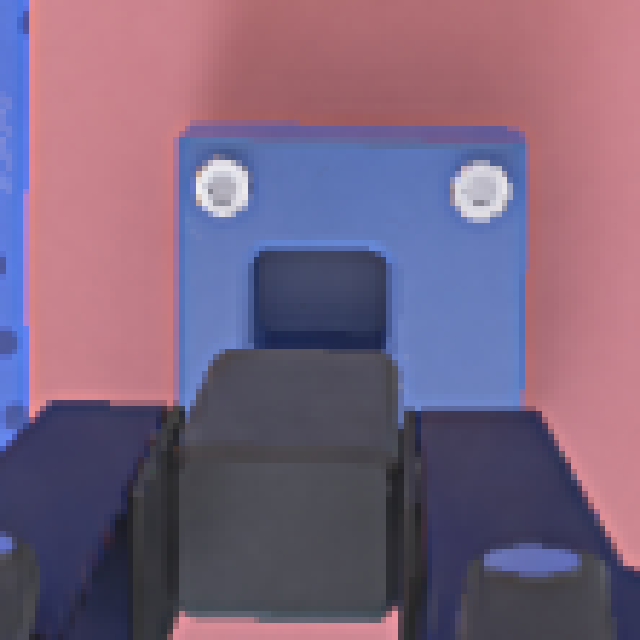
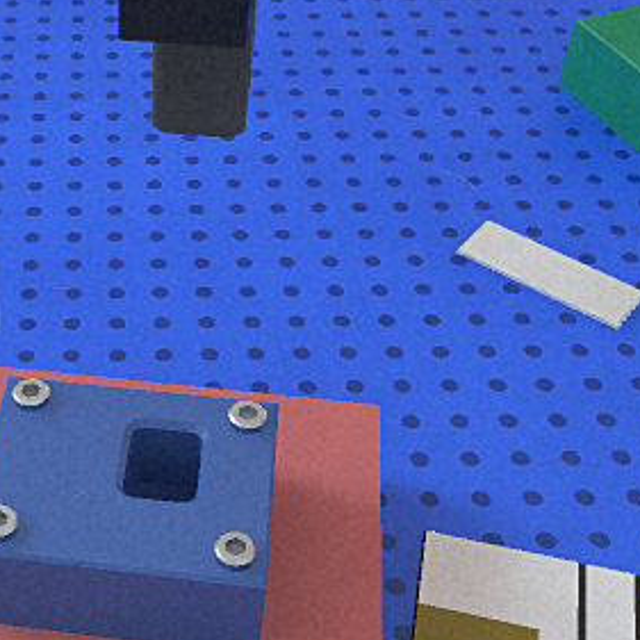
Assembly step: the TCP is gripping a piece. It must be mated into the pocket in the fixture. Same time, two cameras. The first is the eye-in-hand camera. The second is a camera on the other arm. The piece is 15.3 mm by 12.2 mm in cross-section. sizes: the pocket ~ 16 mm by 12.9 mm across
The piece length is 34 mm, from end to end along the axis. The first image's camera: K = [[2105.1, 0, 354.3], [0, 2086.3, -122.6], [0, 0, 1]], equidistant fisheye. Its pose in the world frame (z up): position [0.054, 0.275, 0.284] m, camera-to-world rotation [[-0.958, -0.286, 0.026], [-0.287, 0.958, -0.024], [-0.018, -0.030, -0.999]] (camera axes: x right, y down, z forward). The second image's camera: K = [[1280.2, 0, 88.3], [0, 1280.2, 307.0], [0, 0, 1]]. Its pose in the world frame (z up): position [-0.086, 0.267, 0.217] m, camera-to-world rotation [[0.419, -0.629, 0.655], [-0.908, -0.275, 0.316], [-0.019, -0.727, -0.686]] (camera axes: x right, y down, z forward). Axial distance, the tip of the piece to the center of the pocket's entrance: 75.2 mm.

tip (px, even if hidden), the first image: (304, 420)
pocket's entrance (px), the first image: (319, 305)
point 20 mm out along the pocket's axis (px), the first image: (312, 337)
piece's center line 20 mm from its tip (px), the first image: (292, 484)
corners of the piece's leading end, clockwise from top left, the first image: (221, 356), (389, 360), (387, 483), (220, 479)
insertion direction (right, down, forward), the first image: [0.02, 0.03, 1.00]
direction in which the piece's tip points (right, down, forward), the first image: [0.02, 0.03, 1.00]
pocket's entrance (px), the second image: (163, 459)
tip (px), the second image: (201, 106)
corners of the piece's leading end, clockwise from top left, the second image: (168, 76), (243, 81), (236, 138), (157, 132)
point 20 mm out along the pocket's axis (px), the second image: (166, 380)
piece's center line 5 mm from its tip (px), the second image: (203, 74)
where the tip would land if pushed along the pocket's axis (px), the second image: (183, 467)
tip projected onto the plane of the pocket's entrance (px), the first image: (331, 274)
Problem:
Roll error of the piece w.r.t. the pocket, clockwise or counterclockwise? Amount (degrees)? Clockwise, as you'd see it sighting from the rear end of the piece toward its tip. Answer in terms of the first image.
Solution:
0°
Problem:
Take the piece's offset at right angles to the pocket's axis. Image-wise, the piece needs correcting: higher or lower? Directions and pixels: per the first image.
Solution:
Lower
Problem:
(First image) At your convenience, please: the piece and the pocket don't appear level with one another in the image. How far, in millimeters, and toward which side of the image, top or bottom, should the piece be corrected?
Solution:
Toward the bottom, 3.7 mm
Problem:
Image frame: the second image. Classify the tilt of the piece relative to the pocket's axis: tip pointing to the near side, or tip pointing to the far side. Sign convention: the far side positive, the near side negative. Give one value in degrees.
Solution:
0
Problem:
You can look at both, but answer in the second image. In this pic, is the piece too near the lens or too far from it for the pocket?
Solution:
Too near
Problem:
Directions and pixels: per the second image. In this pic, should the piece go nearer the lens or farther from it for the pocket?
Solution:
Farther
